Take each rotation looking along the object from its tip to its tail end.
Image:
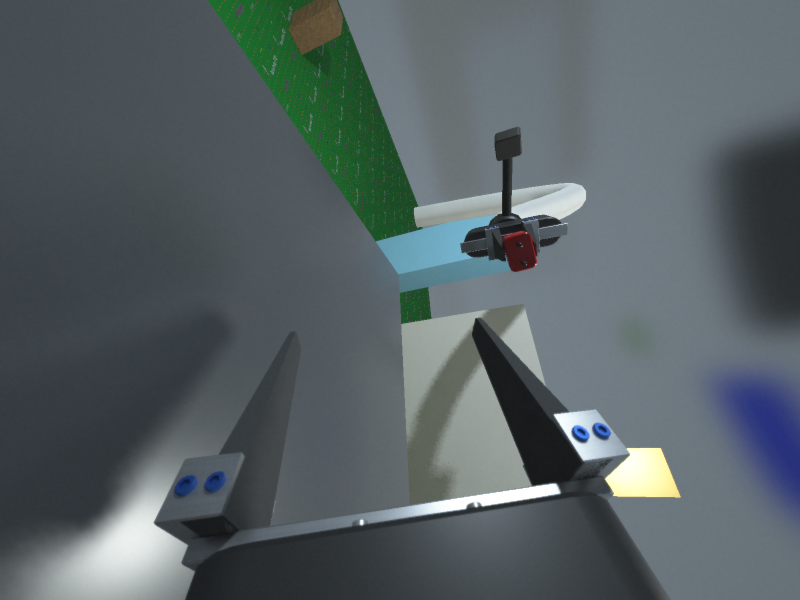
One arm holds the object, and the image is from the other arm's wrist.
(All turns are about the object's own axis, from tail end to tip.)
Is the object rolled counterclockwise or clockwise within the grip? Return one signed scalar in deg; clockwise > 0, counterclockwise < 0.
-7

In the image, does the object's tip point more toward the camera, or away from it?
toward
